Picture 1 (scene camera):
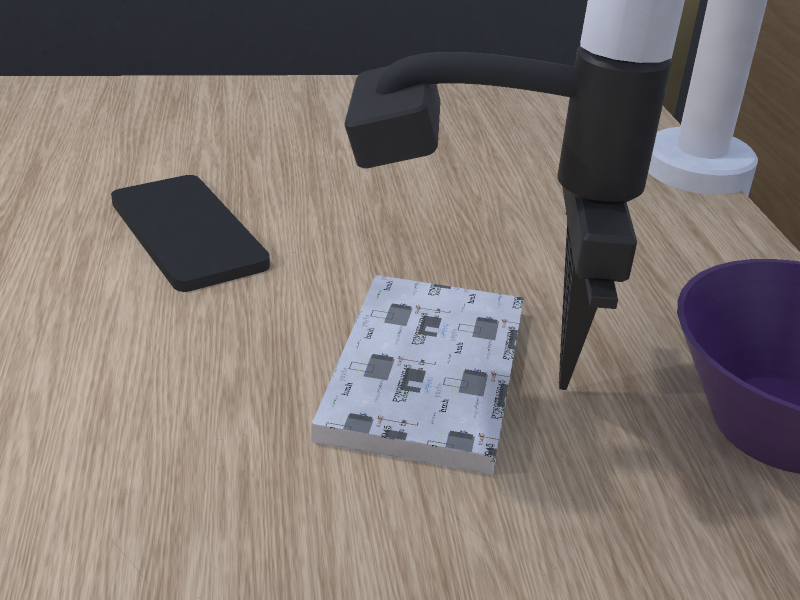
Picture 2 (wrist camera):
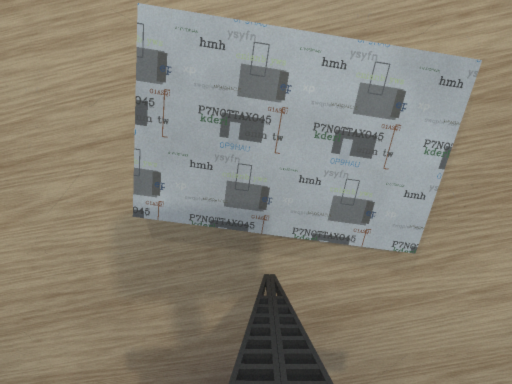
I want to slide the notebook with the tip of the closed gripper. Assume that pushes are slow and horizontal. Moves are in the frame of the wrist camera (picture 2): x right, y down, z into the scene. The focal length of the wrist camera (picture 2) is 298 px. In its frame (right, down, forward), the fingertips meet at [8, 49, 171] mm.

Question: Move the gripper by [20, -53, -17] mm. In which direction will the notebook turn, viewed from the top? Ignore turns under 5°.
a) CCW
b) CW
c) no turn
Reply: a

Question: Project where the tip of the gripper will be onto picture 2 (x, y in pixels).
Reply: [310, 183]

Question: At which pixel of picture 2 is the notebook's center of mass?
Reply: [292, 142]

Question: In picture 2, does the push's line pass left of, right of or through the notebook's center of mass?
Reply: Right of it

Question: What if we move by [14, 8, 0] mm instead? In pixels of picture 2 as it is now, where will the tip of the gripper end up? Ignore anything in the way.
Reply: [294, 291]

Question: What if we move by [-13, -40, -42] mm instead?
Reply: [244, 212]
